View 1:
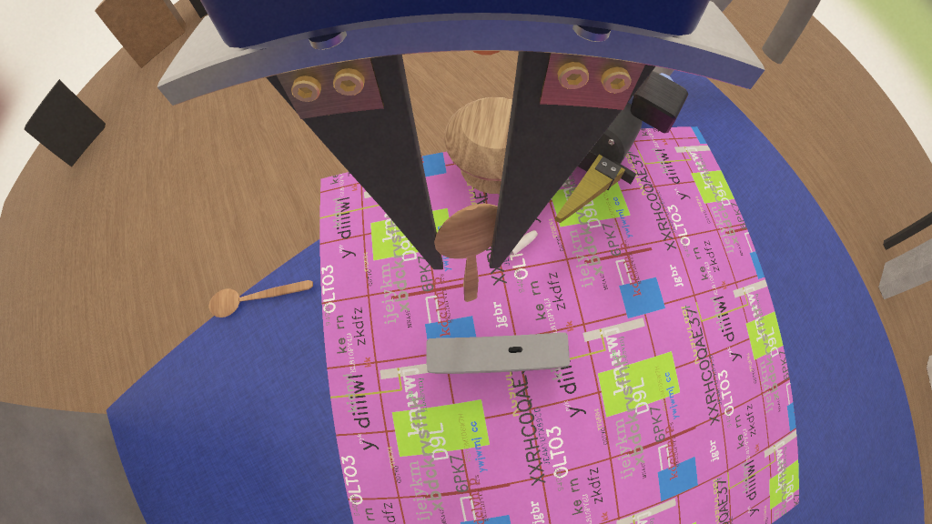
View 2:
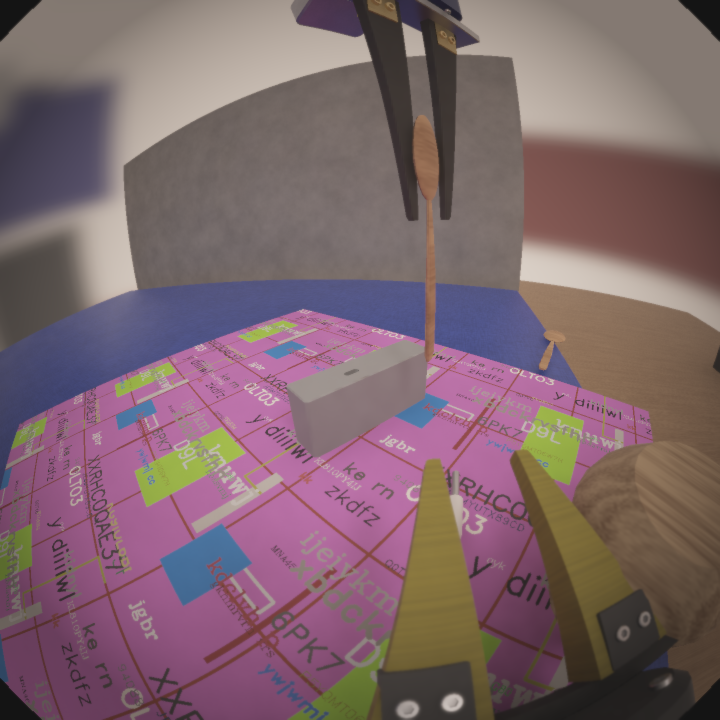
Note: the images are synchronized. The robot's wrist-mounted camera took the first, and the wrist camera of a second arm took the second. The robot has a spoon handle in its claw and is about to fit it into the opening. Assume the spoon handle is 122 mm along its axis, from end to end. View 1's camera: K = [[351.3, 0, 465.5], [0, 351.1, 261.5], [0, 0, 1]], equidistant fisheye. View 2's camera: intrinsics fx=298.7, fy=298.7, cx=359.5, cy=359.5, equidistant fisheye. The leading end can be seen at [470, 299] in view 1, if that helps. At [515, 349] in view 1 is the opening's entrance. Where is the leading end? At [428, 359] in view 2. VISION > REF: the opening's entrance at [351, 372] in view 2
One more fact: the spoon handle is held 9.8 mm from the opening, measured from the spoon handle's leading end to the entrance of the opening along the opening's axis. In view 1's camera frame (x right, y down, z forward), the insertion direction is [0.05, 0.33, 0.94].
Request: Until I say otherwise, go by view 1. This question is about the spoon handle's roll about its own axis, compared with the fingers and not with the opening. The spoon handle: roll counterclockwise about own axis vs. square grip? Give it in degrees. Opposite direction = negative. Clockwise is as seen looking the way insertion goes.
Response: 17
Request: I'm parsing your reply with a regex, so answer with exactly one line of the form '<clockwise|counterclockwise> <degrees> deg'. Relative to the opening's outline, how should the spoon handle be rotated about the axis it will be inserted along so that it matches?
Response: clockwise 17 deg
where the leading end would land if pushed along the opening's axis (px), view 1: [471, 302]
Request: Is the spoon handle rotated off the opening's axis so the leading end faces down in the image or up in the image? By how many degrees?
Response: 0°
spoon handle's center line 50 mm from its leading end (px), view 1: [471, 276]
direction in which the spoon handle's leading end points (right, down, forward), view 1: [0.01, 0.33, 0.94]
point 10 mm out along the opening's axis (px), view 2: [350, 356]
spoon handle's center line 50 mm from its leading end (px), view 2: [430, 265]
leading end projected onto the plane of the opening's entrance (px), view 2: [427, 376]
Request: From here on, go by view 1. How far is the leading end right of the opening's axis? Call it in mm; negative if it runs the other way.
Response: -28
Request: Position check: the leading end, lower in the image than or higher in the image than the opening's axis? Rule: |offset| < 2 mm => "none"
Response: higher
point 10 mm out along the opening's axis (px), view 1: [516, 348]
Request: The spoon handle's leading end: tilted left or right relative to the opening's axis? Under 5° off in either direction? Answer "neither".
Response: neither
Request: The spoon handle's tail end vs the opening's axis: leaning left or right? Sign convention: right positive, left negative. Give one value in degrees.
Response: 2
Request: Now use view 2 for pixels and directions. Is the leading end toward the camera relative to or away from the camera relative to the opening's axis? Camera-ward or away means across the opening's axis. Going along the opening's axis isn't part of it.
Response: toward
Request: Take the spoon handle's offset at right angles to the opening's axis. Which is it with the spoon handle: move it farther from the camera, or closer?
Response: Move it farther from the camera, 4 mm.
